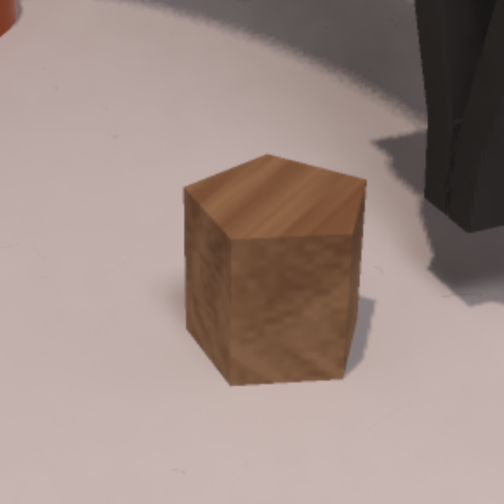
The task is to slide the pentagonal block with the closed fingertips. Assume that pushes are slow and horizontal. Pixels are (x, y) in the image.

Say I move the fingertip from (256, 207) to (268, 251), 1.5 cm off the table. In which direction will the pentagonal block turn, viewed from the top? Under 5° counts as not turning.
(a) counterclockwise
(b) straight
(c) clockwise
b
